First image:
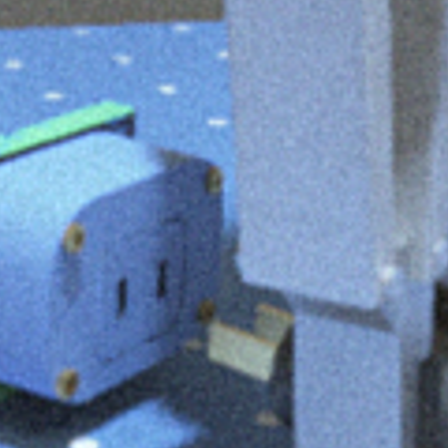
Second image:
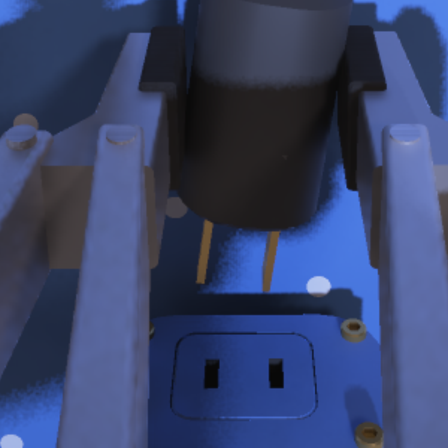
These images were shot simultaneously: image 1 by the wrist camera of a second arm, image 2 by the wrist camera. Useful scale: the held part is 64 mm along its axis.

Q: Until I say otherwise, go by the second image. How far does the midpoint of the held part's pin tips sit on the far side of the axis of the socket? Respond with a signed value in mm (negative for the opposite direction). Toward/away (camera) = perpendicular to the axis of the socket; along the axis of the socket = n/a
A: +4

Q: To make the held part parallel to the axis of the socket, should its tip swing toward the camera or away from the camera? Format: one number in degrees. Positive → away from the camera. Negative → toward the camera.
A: 0

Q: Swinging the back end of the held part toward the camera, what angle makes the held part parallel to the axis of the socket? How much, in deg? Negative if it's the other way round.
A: 0

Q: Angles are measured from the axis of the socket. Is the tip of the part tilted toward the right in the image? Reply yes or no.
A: no

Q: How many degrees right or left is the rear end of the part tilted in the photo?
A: 8° right.

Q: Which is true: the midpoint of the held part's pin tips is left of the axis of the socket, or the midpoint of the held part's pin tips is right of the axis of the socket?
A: Left

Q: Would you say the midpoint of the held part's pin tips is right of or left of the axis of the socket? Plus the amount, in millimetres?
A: Left, 2 mm
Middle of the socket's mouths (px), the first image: (142, 288)
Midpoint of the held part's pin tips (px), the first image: (234, 330)
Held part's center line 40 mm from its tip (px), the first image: (417, 400)
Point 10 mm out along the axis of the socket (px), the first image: (187, 302)
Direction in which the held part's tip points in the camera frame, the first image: [-0.76, -0.23, 0.61]
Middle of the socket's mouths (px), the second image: (243, 373)
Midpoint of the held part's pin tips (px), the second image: (233, 278)
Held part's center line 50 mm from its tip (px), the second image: (269, 45)
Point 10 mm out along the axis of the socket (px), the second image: (243, 330)
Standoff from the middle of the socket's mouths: 19 mm
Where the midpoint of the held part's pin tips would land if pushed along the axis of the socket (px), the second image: (234, 360)
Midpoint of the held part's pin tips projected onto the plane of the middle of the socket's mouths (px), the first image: (147, 303)

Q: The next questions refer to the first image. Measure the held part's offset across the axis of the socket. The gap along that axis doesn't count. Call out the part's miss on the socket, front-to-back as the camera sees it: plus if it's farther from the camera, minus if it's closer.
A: +3 mm

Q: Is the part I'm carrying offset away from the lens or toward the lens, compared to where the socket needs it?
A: It's offset away from the lens.
